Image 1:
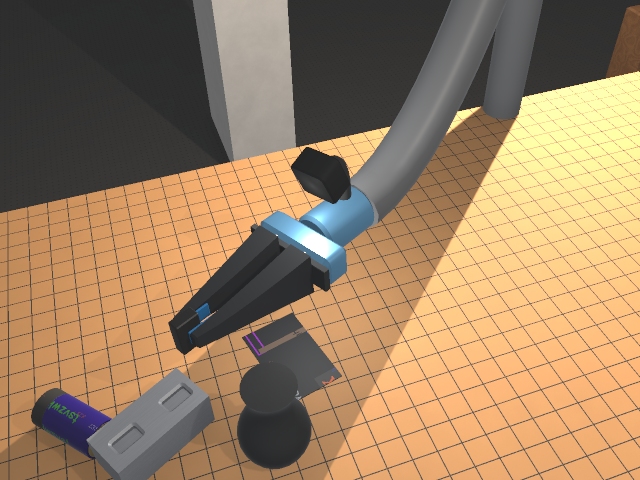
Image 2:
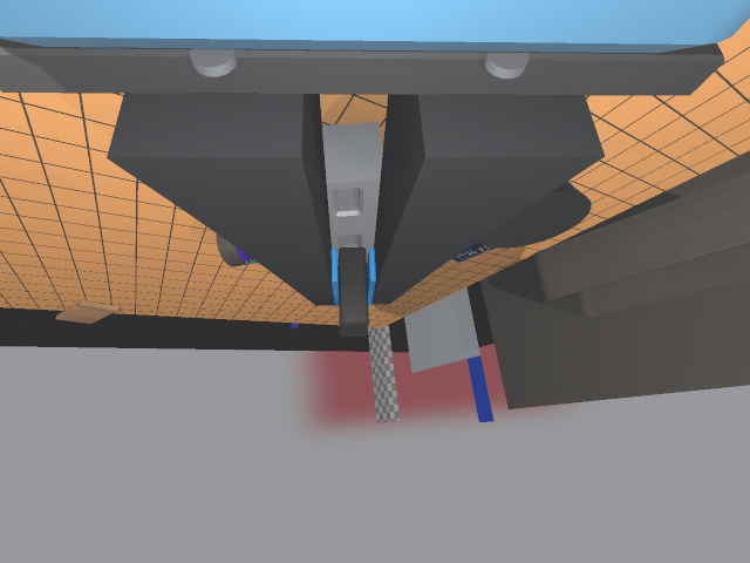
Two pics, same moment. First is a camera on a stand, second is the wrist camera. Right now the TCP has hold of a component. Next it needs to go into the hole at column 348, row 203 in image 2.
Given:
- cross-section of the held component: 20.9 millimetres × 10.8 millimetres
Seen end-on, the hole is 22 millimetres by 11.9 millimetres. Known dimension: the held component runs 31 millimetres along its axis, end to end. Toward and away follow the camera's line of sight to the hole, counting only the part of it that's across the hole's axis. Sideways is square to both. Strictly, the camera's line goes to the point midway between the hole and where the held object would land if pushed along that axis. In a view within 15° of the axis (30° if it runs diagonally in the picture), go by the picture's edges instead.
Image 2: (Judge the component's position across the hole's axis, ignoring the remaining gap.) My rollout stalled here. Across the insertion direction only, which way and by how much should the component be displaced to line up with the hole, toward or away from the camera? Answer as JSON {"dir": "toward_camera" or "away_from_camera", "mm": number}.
{"dir": "away_from_camera", "mm": 25}

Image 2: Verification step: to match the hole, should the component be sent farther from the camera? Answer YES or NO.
YES

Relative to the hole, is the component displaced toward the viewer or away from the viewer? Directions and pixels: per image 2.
Toward the viewer

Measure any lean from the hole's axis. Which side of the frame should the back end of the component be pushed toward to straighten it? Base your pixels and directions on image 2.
Right
